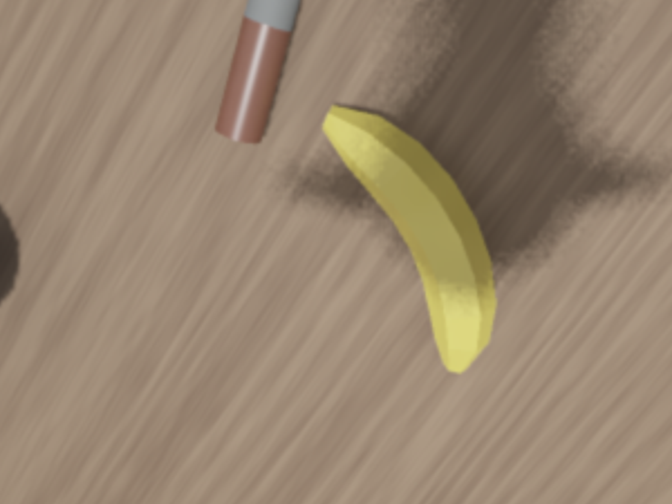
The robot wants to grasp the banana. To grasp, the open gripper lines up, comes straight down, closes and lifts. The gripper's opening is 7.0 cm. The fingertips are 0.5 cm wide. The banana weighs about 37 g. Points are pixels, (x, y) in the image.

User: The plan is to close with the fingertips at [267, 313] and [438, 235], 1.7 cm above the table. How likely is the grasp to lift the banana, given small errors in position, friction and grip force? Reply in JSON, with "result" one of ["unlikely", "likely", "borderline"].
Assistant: {"result": "unlikely"}
